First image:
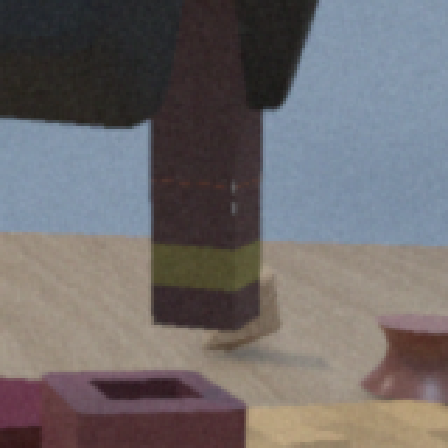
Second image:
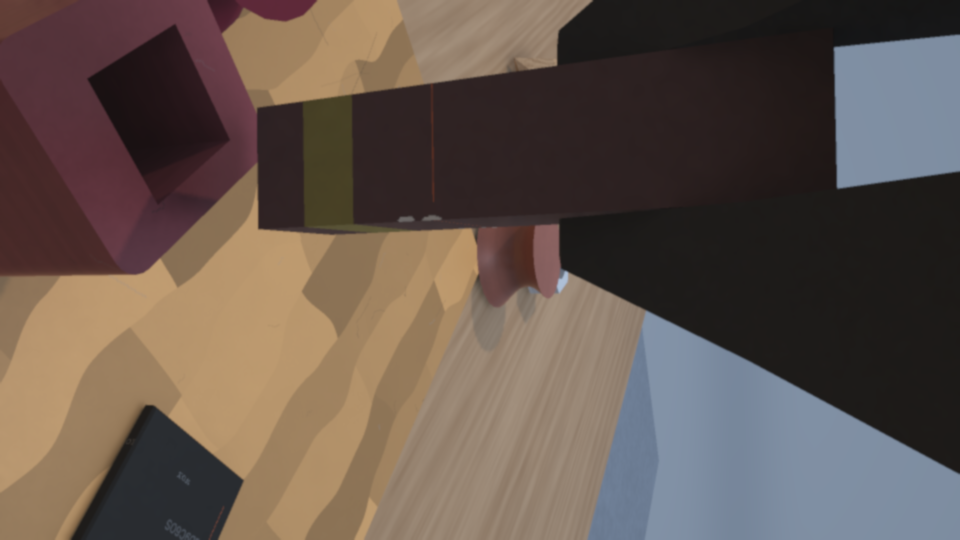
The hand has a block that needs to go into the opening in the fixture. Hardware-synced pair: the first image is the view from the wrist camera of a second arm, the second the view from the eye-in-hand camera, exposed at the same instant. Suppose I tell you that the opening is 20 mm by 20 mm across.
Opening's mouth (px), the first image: [145, 388]
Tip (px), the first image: [207, 320]
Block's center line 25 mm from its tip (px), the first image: [207, 202]
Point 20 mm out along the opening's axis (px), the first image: [146, 293]
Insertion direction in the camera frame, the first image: [-0.07, 0.95, 0.31]
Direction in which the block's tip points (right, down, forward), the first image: [-0.05, 0.93, 0.35]
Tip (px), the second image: [296, 175]
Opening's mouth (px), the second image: [166, 112]
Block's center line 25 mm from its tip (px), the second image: [433, 163]
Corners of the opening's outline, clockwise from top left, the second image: [87, 78], [175, 23], [230, 140], [157, 205]
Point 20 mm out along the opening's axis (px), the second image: [276, 99]
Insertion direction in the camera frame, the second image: [-0.92, 0.01, 0.38]
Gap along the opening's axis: 13 mm
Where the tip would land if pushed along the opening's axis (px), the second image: [229, 180]
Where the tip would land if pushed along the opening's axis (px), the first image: [205, 381]
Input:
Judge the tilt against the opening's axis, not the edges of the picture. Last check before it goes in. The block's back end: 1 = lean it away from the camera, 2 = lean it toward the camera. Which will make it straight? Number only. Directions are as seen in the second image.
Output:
1
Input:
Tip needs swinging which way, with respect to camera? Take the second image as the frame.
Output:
Toward the camera.
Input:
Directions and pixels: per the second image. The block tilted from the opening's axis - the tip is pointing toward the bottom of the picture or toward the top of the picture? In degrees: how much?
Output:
1° down
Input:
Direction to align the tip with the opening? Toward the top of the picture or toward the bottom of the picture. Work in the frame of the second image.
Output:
Up
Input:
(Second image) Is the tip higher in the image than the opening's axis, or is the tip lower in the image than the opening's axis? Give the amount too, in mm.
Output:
11 mm lower
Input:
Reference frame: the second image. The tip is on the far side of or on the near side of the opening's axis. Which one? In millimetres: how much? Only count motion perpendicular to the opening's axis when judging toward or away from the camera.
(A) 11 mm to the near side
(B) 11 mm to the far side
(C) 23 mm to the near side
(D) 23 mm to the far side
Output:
B
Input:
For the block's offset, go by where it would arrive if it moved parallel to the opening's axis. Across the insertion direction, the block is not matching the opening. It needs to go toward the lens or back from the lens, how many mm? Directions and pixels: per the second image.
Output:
Toward the lens, 11 mm.
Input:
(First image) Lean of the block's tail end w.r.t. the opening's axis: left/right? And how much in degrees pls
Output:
1° left
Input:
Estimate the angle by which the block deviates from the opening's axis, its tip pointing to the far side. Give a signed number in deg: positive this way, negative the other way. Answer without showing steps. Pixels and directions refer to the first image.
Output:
3
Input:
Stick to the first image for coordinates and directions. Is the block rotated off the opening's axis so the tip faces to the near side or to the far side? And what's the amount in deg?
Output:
3° to the far side
